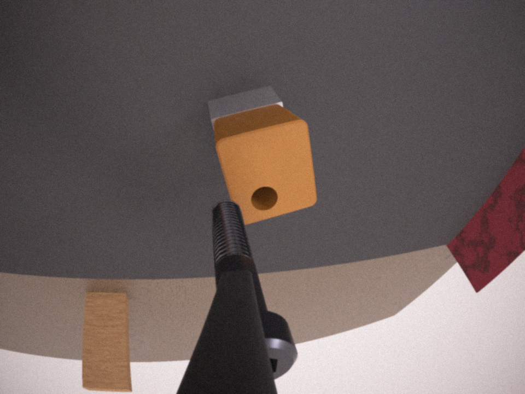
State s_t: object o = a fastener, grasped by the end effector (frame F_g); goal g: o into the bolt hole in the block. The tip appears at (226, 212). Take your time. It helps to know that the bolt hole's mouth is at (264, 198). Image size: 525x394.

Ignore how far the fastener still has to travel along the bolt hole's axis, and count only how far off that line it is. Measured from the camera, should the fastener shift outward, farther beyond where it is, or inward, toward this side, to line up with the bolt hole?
Outward

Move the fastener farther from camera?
Yes

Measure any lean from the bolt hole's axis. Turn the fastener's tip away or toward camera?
toward

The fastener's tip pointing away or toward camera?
away

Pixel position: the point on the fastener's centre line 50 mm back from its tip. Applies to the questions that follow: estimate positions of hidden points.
(233, 261)

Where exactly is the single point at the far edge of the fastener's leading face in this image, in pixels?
(230, 224)

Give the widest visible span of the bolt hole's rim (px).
27 px

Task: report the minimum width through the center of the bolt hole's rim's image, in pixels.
23 px

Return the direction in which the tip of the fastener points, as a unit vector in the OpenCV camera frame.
[-0.19, -0.42, 0.89]

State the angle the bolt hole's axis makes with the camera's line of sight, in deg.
31°

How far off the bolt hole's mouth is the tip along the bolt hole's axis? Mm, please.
23.3 mm

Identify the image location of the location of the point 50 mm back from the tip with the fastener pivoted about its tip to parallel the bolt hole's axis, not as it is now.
(234, 265)

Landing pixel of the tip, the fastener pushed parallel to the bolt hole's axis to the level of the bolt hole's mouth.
(223, 195)

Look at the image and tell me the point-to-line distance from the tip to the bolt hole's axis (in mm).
30.2 mm
